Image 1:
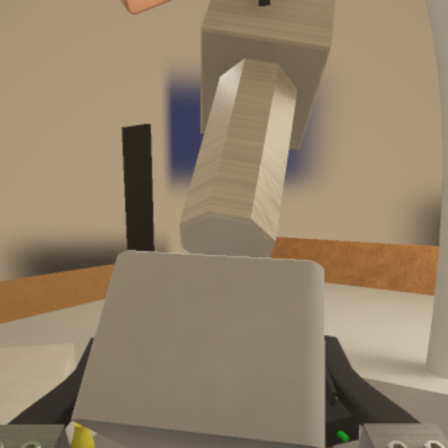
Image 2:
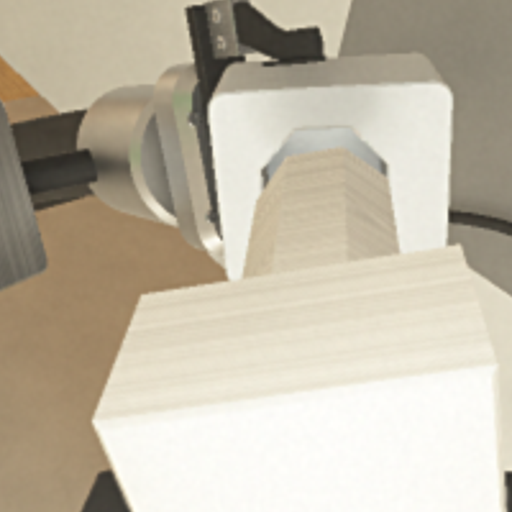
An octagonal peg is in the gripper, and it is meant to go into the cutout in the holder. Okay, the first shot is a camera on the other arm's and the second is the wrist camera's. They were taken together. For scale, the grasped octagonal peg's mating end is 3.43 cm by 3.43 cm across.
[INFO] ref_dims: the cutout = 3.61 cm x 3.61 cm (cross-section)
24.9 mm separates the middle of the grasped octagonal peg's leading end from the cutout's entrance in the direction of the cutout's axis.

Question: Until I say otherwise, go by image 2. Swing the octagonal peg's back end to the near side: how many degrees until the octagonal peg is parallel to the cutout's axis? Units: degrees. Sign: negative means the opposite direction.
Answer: 4

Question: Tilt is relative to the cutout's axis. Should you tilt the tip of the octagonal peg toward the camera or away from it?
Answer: away

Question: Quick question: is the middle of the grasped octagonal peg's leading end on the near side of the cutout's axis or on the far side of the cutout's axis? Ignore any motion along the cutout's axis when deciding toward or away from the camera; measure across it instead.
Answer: near side

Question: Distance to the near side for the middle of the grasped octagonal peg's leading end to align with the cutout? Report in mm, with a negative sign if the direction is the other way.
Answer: -3

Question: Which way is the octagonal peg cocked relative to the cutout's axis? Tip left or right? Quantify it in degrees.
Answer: 1° right

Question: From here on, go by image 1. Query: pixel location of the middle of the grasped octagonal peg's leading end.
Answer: (225, 246)

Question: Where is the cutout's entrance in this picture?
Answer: (225, 307)

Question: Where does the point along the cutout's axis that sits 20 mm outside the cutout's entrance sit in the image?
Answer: (231, 257)

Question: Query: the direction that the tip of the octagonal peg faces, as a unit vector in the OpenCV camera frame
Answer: [-0.19, 0.89, -0.42]

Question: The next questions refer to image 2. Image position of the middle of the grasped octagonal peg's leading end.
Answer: (326, 213)

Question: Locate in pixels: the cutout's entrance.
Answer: (325, 193)

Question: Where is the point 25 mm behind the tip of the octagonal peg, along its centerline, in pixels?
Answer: (326, 256)

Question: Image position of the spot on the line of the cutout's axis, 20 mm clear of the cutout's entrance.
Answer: (326, 217)

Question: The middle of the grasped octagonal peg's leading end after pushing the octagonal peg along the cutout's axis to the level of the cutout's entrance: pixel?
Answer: (324, 184)

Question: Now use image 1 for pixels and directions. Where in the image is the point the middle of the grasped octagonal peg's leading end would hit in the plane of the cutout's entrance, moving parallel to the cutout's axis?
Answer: (217, 306)

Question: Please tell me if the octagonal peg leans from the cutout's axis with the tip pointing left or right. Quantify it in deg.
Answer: 4° left

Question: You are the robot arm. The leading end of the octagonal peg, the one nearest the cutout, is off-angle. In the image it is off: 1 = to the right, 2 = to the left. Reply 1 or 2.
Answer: 2
